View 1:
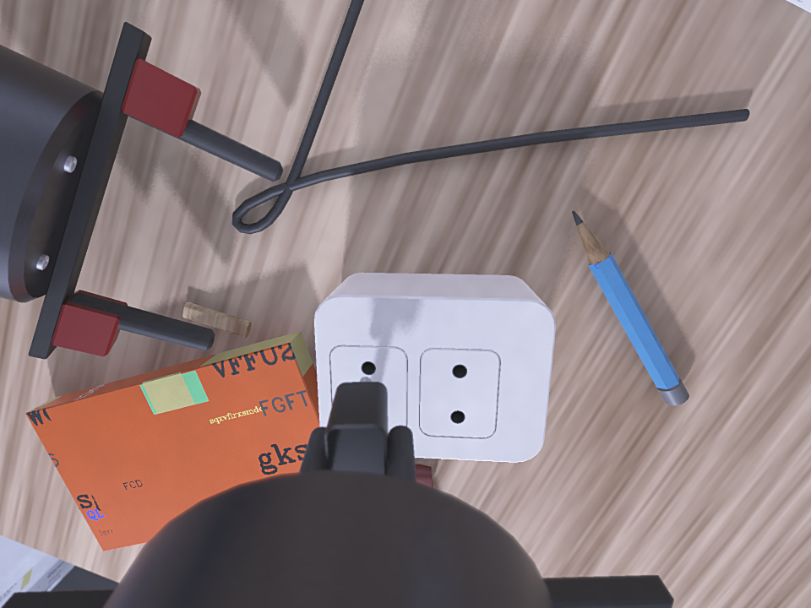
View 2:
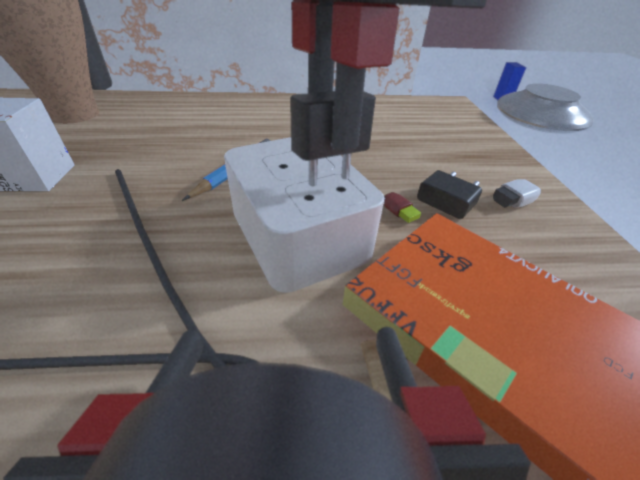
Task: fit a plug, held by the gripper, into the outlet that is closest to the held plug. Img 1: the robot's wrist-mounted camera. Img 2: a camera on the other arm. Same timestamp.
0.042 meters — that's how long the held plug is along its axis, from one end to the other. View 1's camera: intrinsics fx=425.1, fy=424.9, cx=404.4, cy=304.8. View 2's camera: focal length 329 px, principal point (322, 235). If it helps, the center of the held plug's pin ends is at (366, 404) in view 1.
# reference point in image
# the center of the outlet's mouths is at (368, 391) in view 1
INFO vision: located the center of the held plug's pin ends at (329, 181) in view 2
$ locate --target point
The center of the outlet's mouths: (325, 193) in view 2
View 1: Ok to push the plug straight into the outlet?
No. Swing the plug's tail end 6° left, pivoting on its tip. Move the plug 1 mm left and 2 mm to the near side. Then push it straight in.
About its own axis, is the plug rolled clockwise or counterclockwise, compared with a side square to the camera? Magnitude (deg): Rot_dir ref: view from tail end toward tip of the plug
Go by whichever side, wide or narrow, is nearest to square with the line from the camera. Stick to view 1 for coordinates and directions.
Counterclockwise, 7°
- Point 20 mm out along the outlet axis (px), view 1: (359, 418)
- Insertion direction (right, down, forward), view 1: [0.07, -0.26, 0.96]
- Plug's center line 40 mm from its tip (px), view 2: (333, 99)
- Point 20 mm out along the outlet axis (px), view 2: (327, 159)
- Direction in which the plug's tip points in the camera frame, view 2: [-0.04, 0.81, 0.58]
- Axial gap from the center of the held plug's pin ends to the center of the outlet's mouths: 7 mm
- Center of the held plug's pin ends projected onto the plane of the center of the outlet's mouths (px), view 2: (328, 192)
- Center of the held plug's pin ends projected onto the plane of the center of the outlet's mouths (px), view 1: (369, 395)
